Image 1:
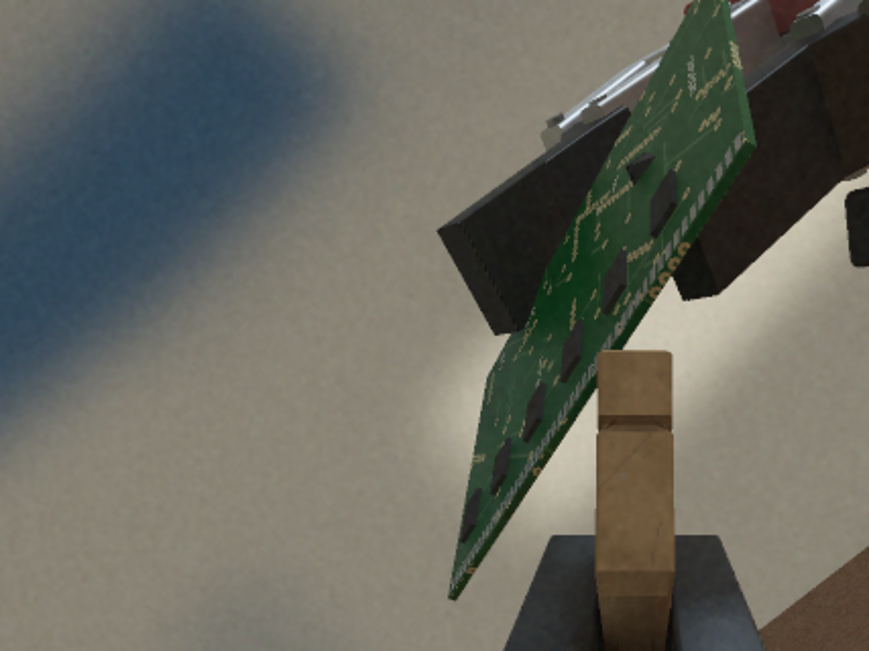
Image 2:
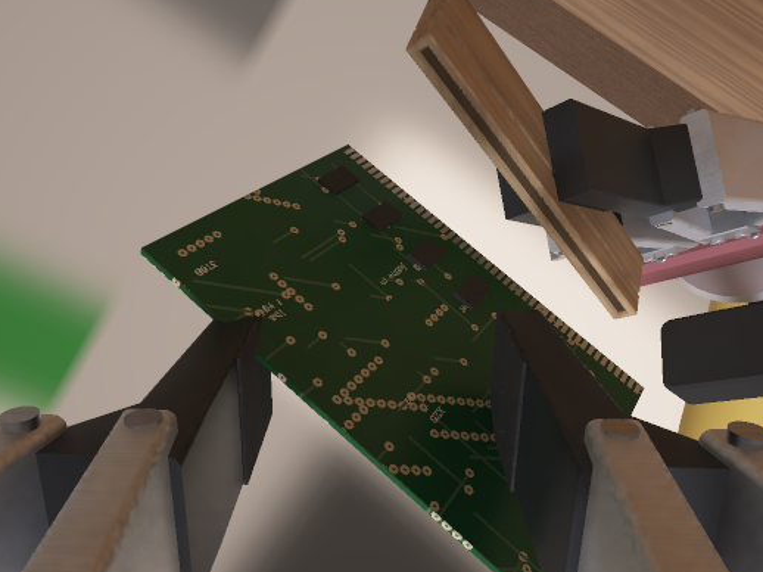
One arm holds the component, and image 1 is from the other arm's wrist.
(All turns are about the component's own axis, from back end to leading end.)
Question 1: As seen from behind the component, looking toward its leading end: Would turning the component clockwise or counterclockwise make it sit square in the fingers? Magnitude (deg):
27° counterclockwise

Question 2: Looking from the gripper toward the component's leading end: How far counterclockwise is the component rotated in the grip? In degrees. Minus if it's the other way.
-27
